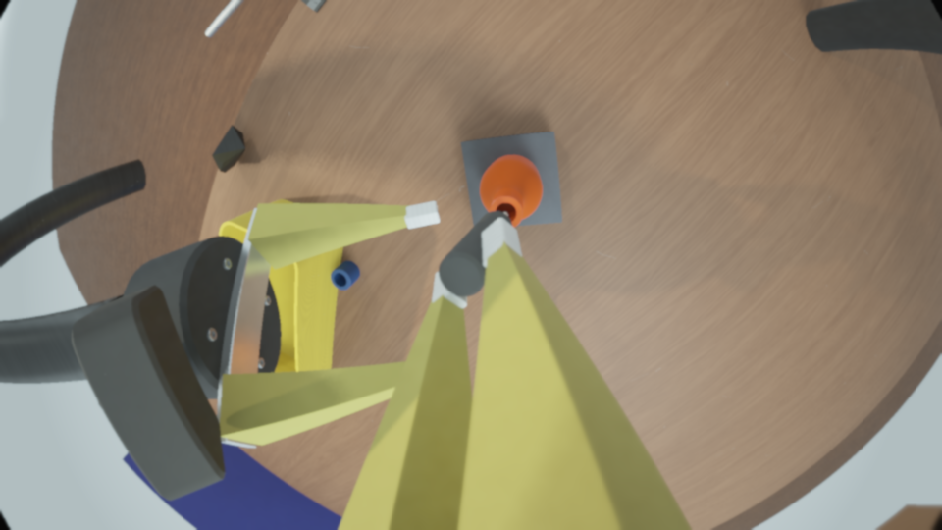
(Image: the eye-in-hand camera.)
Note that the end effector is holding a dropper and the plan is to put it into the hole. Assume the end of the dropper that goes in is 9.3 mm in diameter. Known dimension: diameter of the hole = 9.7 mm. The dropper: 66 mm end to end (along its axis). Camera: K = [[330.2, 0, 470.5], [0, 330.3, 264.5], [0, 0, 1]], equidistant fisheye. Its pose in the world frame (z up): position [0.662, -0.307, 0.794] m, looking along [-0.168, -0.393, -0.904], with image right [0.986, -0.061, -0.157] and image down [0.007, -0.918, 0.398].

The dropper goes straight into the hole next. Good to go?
No. Swing the dropper's back end 7° right, pivoting on its leading end. Then push it straight in.
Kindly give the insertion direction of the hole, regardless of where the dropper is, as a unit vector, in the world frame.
[0.00, 0.00, -1.00]
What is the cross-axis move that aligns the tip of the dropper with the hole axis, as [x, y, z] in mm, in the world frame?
[0.0, -0.2, 0.0]
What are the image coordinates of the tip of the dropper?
[505, 214]
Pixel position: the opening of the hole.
[505, 213]
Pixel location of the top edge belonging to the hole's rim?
[506, 202]
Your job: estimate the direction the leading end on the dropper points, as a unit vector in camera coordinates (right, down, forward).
[0.27, -0.38, 0.88]
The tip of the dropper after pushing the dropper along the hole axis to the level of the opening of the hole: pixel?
[505, 212]
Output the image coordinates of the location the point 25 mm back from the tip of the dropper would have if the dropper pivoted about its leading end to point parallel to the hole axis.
[501, 231]
